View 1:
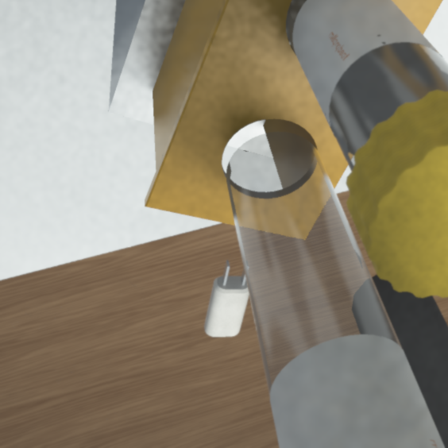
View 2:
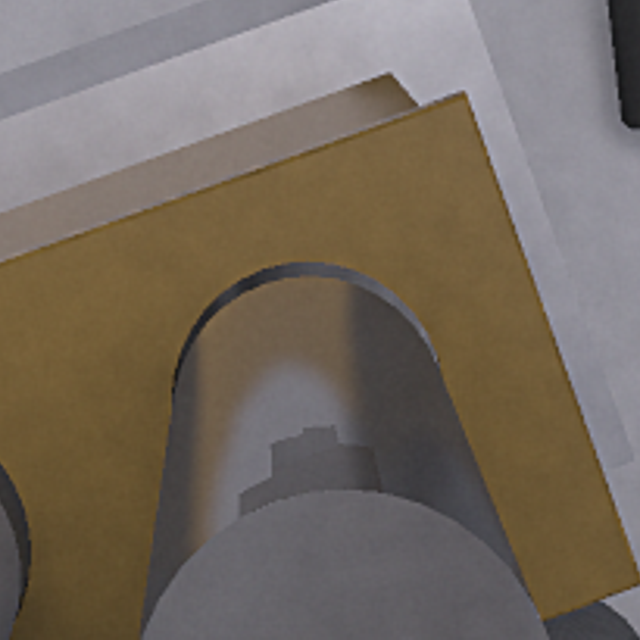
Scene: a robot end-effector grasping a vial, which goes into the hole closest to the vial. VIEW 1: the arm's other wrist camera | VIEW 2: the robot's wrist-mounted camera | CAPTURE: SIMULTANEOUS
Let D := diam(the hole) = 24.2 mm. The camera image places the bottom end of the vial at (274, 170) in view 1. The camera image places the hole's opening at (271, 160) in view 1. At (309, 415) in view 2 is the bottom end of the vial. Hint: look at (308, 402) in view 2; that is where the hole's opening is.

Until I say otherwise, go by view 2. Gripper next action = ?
It's lined up and straight, so guide it straight in.
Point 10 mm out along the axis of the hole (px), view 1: (278, 183)
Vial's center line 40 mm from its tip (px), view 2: (328, 572)
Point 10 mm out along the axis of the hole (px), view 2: (312, 432)
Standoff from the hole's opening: 4.5 mm
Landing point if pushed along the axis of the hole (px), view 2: (307, 402)
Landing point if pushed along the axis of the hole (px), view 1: (271, 160)
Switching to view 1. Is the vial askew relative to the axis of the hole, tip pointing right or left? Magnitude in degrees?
0°
